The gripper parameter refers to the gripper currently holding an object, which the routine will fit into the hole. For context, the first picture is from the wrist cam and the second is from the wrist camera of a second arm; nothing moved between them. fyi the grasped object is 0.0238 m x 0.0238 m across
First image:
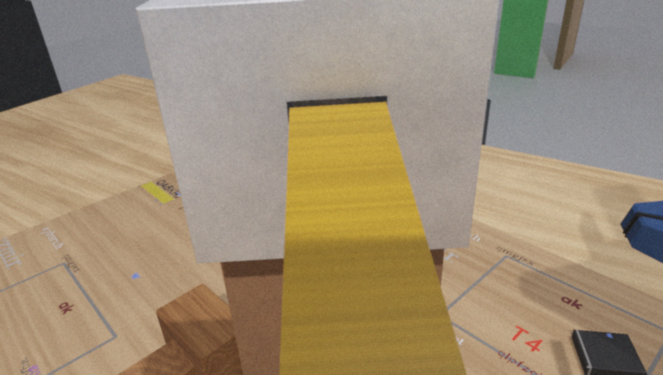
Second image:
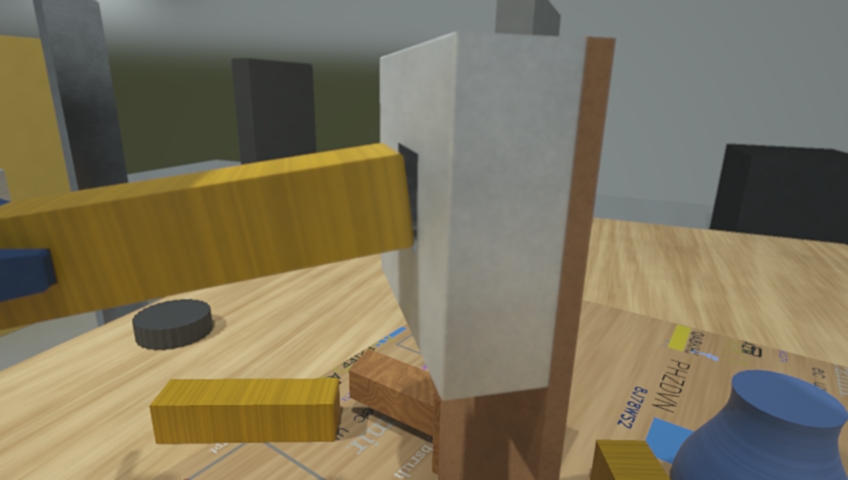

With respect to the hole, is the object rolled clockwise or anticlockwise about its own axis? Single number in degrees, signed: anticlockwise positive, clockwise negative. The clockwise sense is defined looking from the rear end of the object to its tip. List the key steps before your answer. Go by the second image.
Across its tip, its midline runs from (394, 150) to (405, 230)
Matched to the hole, that would run from (394, 150) to (405, 230)
So it's rolled about 0°
So: 0
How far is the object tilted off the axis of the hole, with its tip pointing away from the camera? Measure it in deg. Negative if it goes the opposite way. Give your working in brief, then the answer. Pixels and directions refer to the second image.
If it were straight, the object would be seen about 79° from end-on
It's seen about 81° from end-on
Its rear end leans 81 - 79 = 2° further from the camera, so its tip points nearer to the camera
So: -2
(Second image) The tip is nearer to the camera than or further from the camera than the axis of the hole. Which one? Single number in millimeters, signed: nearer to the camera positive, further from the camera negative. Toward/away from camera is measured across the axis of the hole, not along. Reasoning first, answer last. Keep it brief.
The second image: tip at (400, 191), hole at (406, 195)
The first image: tip at (339, 143), hole at (338, 144)
Let g be the gap along the axis, d the offset away from the second image's camera, and s the offset downward in the second image
s ≈ -1.1 mm
In the second image it looks 1.7 mm out along the axis: 0.98 g + 0.2 d = 1.7
In the first image it looks 0.1 mm across the axis (right is positive): -0.99 d + 0.13 s = 0.1
Solving: g = 1.8 mm, d = -0.2 mm
So: 0.2
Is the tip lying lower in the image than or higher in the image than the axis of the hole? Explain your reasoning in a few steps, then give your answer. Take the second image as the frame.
Tip at (400, 191), hole at (406, 195)
Gap along the axis ≈ 1.8 mm
Pushed straight in, it lands at (406, 191)
Its miss has a component of 4.1 px toward the top of the picture
Scale that way ≈ 3.73 px/mm
Offset = 4.1 / 3.73 = 1.1 mm
So: higher
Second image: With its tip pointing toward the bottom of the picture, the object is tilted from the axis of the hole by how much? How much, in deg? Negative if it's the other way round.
-8
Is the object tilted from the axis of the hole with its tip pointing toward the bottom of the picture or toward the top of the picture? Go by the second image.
up
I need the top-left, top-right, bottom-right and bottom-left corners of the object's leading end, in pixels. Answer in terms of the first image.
(293, 108), (382, 103), (380, 174), (300, 179)
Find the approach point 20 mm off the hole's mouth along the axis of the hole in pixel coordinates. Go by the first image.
(343, 181)
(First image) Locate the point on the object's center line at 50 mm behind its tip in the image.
(356, 296)
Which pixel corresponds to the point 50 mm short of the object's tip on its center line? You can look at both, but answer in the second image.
(204, 226)
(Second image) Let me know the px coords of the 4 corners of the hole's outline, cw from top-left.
(397, 142), (418, 153), (416, 256), (397, 228)
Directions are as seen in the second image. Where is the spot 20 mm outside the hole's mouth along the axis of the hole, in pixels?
(331, 197)
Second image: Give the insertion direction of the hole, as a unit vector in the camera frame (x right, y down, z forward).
[0.97, -0.05, 0.23]
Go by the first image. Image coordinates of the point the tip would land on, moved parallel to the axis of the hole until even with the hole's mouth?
(338, 140)
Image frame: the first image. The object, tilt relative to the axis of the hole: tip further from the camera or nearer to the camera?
nearer
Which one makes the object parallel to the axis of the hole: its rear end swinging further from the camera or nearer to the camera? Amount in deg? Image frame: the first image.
nearer, 8°
